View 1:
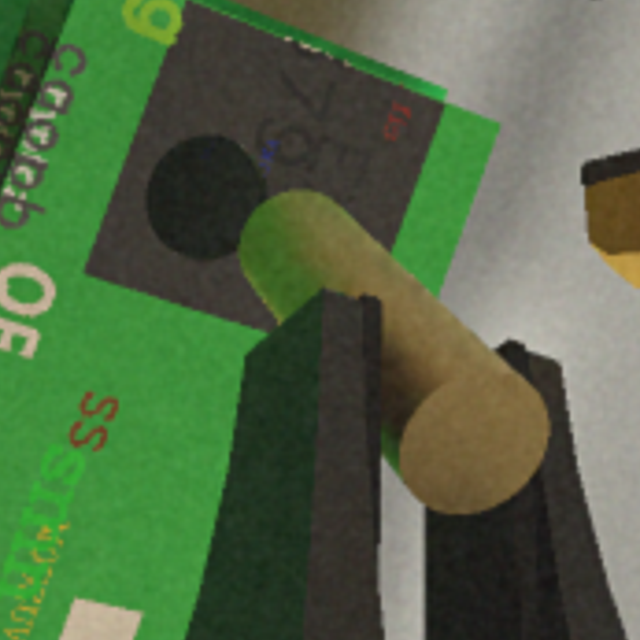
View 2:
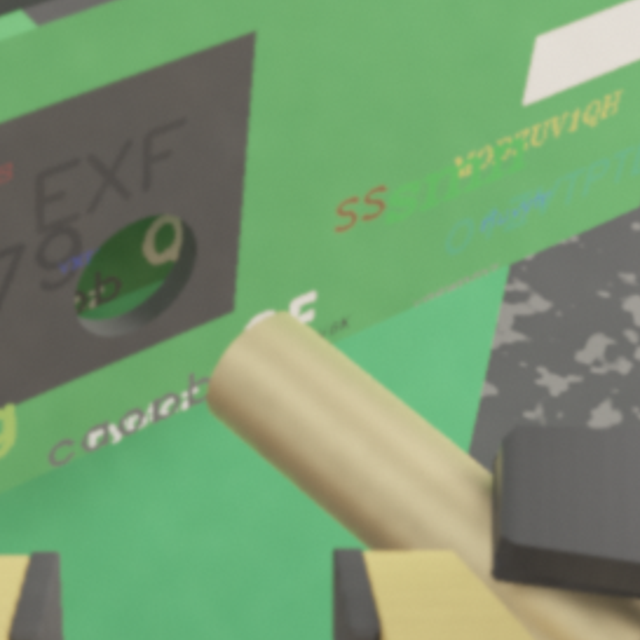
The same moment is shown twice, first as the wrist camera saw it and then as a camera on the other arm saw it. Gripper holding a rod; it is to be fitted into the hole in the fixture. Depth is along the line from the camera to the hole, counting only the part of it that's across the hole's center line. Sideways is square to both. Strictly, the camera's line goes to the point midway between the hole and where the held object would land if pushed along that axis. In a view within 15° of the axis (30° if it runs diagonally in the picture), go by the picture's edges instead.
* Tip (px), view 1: (296,246)
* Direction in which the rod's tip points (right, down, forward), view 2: [-0.68, -0.62, 0.39]
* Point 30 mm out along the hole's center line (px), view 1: (321,261)
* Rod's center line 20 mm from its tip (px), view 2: (422,506)
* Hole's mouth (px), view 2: (136,276)
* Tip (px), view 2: (253,366)
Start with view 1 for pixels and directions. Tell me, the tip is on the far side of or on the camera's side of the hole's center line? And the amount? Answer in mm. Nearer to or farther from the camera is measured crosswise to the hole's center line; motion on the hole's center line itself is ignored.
3.1 mm to the far side
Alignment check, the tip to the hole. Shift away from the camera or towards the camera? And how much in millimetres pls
3.1 mm towards
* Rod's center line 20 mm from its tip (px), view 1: (367,326)
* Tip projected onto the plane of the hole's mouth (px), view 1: (233,211)
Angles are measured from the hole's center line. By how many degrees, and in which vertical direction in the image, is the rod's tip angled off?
9° up
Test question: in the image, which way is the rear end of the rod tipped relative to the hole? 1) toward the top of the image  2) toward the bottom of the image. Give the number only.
2
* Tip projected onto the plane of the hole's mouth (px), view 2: (141,248)
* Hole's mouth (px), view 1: (207,198)
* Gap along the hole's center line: 17.5 mm
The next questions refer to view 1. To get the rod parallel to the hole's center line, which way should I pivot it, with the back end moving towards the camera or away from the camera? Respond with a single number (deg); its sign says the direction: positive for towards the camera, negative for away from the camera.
-1
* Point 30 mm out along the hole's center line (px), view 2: (333,485)
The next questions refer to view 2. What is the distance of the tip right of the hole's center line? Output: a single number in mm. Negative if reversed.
2.0
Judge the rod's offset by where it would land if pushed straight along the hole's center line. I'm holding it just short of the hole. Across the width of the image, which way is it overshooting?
To the right.
